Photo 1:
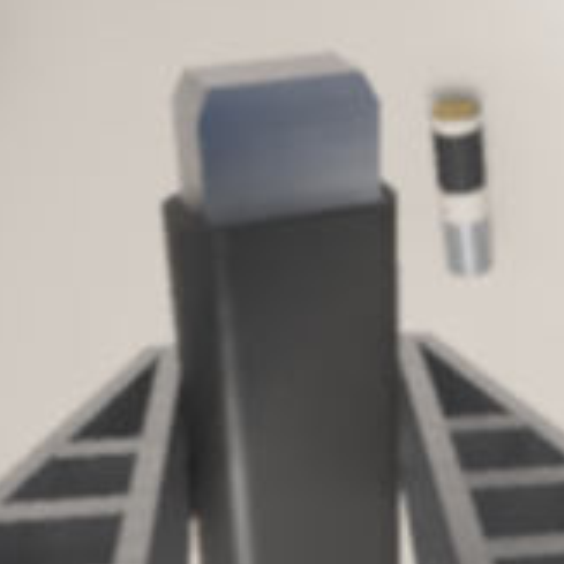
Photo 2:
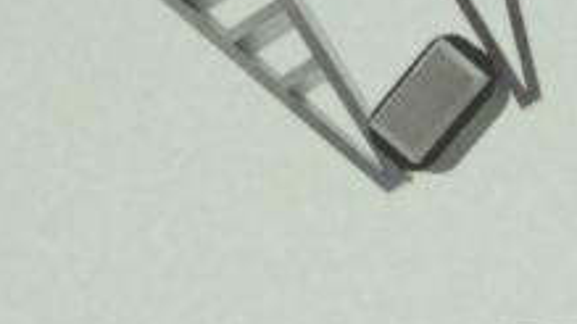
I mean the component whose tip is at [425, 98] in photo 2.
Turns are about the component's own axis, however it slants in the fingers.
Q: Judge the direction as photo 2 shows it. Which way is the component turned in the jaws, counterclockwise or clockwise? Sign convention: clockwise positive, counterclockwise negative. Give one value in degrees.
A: -17.7

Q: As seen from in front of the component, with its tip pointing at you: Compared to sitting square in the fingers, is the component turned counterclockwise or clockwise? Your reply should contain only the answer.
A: Counterclockwise

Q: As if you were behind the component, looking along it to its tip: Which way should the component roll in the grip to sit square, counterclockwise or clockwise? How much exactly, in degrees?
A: Counterclockwise, 17.7°
